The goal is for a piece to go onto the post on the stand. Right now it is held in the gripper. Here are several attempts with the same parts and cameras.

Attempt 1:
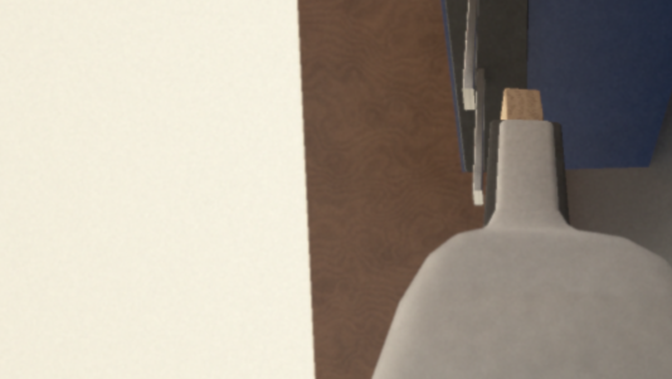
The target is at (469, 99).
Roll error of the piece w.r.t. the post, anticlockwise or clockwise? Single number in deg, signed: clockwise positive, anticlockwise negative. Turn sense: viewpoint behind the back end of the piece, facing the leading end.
7

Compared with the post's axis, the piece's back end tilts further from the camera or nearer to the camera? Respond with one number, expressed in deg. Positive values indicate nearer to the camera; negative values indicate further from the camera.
2

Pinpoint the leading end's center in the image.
(519, 109)

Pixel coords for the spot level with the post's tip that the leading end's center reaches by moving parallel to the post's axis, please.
(518, 95)

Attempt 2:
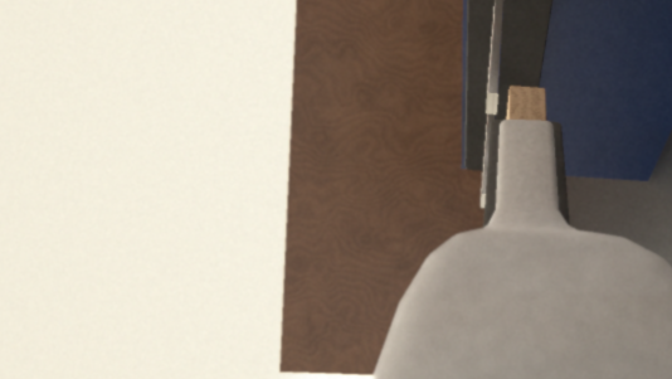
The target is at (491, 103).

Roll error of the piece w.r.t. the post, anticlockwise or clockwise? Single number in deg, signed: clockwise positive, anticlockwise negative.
0

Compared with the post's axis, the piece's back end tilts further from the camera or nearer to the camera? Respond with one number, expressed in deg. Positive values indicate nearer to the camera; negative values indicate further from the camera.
1

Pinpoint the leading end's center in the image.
(525, 106)

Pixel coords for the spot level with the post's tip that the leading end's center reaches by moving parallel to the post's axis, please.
(525, 101)

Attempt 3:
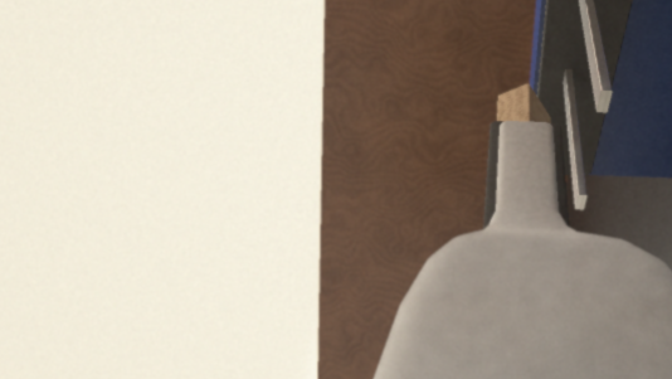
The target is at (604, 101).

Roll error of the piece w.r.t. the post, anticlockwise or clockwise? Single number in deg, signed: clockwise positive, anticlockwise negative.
-30

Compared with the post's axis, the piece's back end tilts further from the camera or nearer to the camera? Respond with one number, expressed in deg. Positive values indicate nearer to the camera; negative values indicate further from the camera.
0

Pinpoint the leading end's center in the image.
(524, 106)

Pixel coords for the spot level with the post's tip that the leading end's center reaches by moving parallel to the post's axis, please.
(524, 105)

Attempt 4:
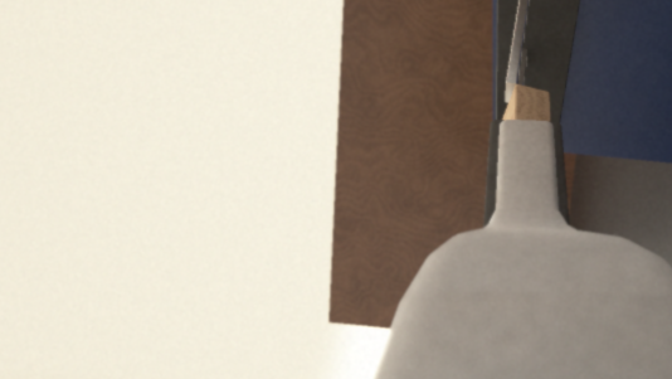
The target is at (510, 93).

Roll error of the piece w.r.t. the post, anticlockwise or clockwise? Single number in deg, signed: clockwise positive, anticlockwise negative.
14

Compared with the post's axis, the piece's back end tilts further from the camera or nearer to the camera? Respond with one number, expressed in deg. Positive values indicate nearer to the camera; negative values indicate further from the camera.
5

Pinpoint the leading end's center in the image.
(524, 106)

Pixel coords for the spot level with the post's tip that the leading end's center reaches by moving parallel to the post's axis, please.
(526, 92)

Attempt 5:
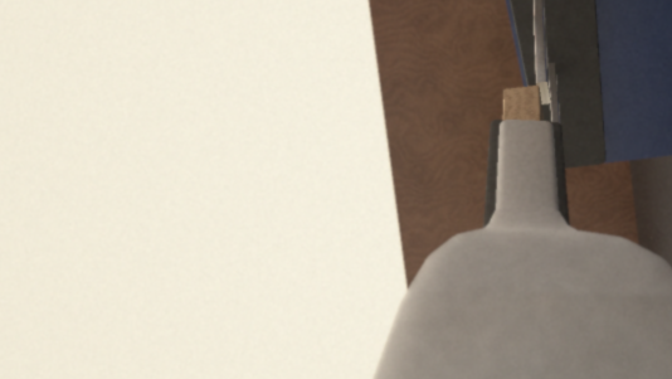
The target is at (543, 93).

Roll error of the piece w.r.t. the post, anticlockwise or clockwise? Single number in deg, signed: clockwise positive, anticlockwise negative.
2

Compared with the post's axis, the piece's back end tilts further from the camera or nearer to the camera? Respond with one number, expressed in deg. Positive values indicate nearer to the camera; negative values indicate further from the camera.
0

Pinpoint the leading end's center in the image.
(524, 106)

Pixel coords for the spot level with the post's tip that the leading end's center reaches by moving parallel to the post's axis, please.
(524, 99)

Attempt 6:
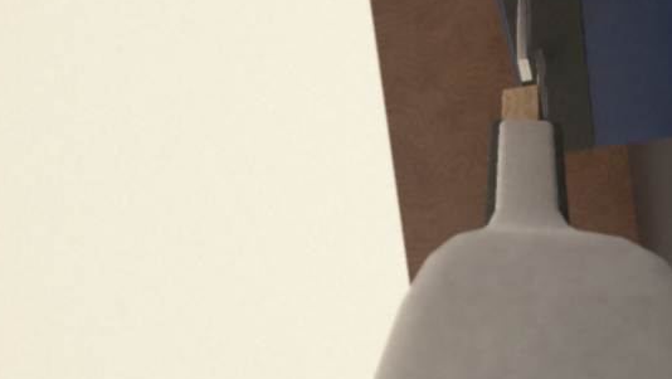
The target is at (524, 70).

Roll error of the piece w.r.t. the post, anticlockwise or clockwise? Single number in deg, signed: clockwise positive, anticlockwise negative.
0

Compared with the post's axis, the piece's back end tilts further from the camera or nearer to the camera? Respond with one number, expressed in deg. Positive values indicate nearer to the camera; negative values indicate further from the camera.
0

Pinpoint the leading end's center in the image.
(525, 106)

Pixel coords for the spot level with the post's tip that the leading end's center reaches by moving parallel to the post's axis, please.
(524, 70)

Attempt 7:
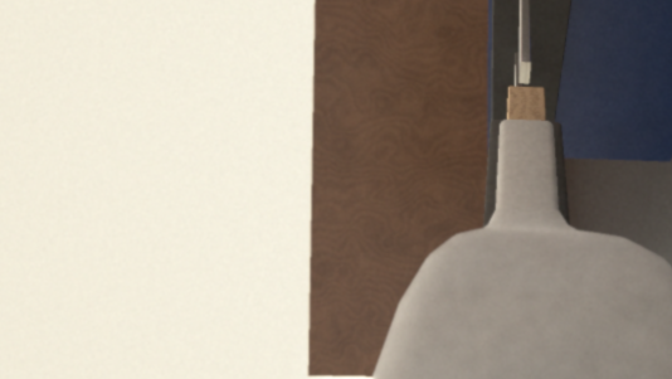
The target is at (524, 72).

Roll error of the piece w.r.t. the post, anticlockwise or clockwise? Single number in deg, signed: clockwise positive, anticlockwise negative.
0

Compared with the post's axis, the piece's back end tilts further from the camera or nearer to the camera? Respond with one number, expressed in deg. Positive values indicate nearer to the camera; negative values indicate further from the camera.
0

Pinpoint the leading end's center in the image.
(525, 106)

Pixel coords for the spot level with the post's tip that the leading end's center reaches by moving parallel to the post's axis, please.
(524, 72)
